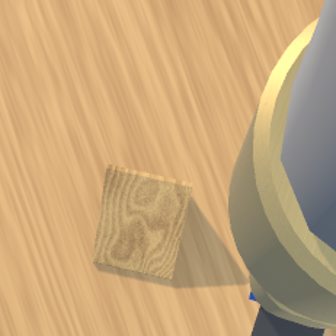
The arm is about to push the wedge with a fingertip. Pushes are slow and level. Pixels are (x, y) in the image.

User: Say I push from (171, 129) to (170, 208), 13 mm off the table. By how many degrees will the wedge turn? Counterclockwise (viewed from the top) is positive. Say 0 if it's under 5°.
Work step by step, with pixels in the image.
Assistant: In the image, it goes mostly down.
The center of mass is at (143, 213).
The push's line passes right of the center of mass.
Pushing down, right of the center of mass, turns it clockwise.
Answer: -27
